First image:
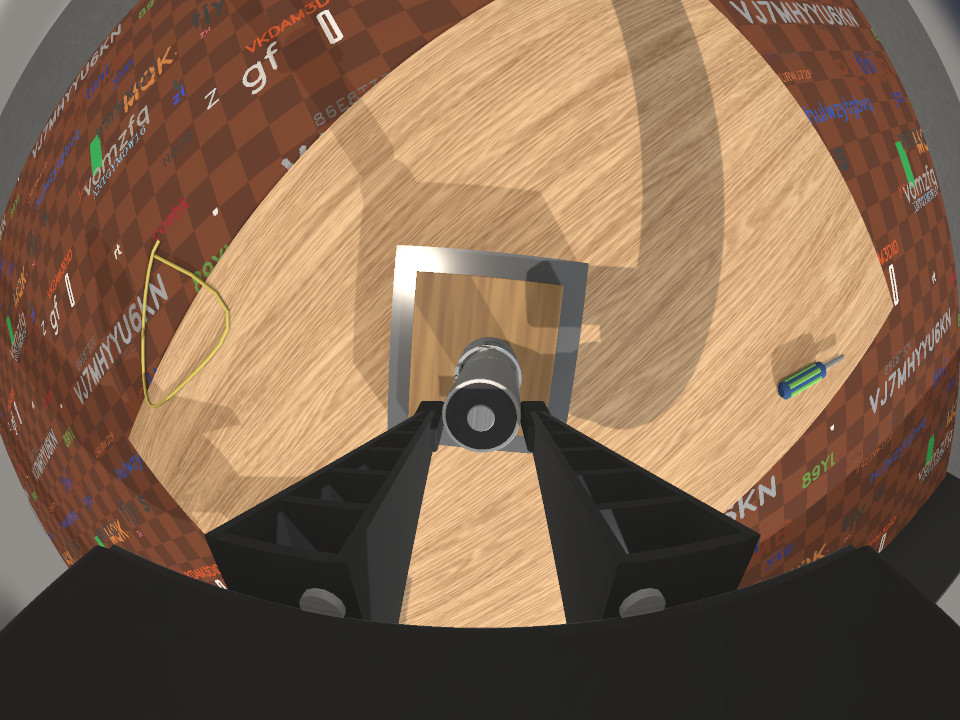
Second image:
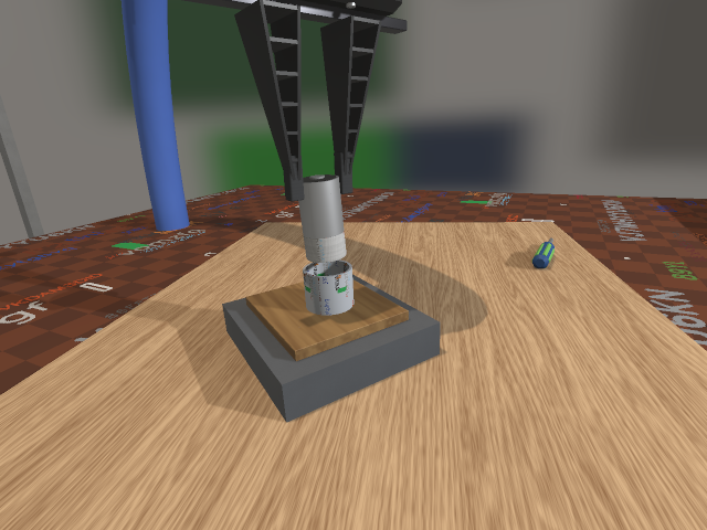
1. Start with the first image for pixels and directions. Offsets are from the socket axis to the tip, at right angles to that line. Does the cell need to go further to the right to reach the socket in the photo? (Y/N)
N
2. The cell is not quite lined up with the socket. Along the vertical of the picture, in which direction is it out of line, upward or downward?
Upward
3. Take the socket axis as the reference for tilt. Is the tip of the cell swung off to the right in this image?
Yes.
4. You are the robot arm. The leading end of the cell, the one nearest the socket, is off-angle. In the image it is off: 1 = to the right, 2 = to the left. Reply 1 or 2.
1
